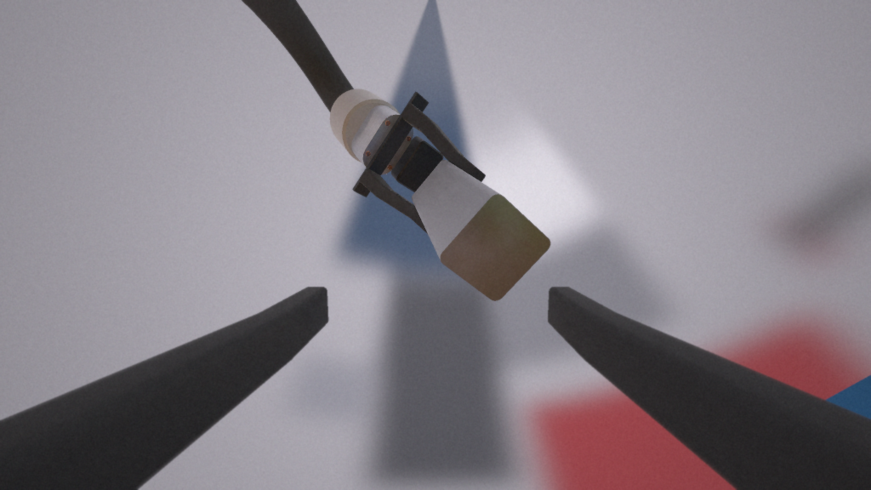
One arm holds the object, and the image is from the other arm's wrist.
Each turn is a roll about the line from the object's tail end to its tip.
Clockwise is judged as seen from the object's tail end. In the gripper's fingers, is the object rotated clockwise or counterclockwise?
Counterclockwise

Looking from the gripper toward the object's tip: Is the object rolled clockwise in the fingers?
No

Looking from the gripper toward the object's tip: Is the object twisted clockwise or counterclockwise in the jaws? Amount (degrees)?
Counterclockwise, 5°
